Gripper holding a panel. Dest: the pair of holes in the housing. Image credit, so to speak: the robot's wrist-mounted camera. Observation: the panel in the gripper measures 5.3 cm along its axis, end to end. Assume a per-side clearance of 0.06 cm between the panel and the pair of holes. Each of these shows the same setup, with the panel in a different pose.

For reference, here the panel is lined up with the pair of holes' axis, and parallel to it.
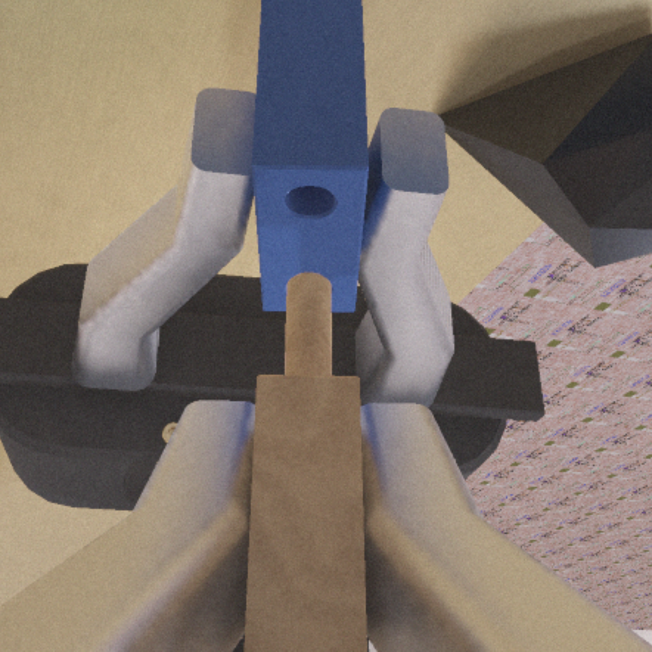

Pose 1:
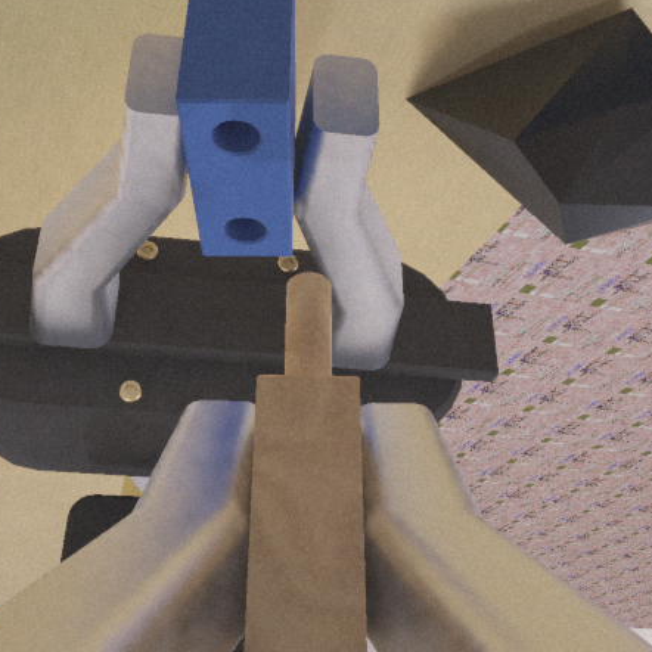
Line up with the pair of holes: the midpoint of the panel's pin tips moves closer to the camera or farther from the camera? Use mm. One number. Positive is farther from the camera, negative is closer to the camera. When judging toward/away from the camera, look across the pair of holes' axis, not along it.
-2
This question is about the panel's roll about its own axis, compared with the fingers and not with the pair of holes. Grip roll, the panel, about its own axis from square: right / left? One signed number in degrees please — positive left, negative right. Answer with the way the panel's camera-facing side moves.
0
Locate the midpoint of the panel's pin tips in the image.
(308, 324)
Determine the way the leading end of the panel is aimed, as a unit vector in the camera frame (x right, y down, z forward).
[0.02, -0.82, 0.57]
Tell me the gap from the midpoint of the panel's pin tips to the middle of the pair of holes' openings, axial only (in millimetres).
20

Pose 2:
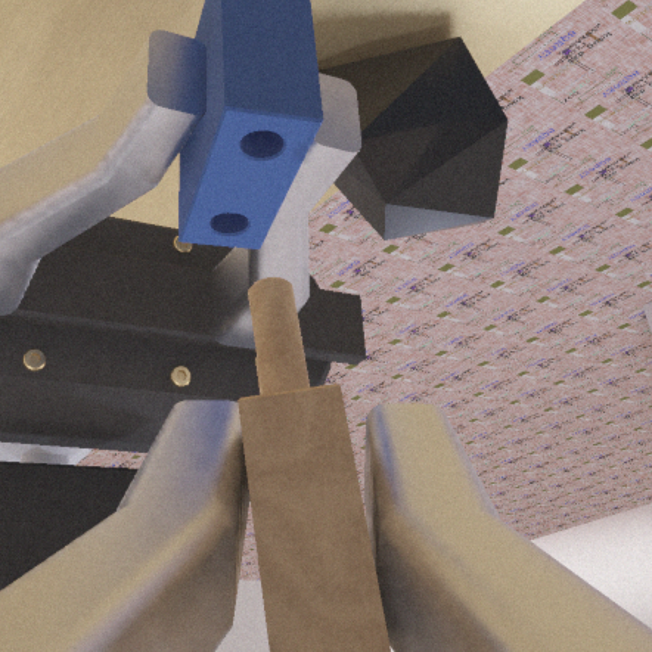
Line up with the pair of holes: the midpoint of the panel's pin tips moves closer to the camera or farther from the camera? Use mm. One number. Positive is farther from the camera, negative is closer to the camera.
+9
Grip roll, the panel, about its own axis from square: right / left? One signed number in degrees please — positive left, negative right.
0
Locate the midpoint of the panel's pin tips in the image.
(271, 321)
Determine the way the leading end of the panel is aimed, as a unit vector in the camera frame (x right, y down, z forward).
[-0.15, -0.86, 0.49]
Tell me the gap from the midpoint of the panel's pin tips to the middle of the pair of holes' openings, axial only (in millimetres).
28

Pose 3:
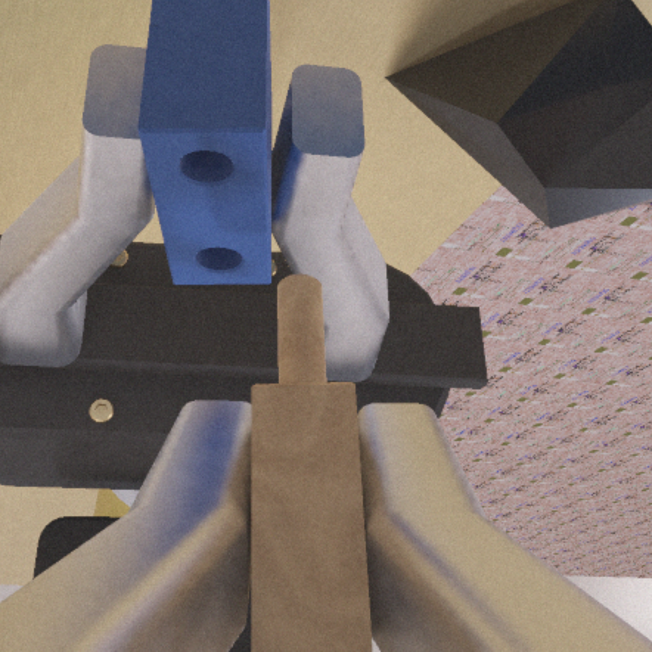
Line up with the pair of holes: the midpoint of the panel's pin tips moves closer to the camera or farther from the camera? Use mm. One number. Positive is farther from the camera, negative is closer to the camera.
-8
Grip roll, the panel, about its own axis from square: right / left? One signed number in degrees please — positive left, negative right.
0
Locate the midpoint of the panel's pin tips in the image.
(299, 322)
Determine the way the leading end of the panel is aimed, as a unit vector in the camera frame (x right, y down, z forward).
[-0.02, -0.84, 0.54]
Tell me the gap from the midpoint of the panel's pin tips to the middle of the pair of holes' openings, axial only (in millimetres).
11

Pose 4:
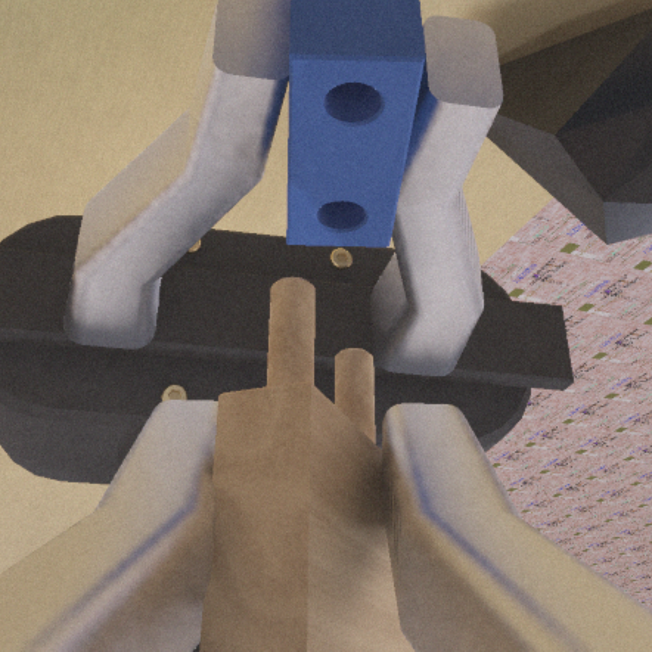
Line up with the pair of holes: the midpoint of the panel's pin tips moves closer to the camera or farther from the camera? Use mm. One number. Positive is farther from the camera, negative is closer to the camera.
-17
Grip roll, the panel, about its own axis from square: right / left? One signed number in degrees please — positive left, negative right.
+23
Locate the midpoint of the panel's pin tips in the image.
(325, 322)
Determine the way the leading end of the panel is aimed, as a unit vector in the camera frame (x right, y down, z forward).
[0.03, -0.84, 0.53]
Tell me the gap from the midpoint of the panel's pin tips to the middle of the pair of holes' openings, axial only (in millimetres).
12

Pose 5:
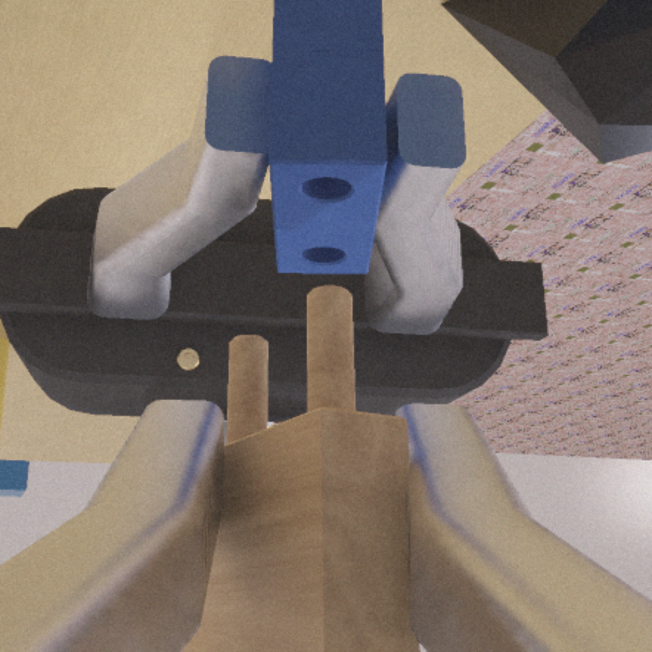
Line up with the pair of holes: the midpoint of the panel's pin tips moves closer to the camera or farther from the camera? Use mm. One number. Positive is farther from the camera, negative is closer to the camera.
+4
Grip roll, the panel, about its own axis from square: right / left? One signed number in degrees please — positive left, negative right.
-29
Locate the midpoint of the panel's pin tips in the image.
(286, 317)
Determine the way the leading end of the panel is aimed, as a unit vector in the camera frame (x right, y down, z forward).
[0.00, -0.91, 0.41]
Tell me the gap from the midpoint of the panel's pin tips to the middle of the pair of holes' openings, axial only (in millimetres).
15
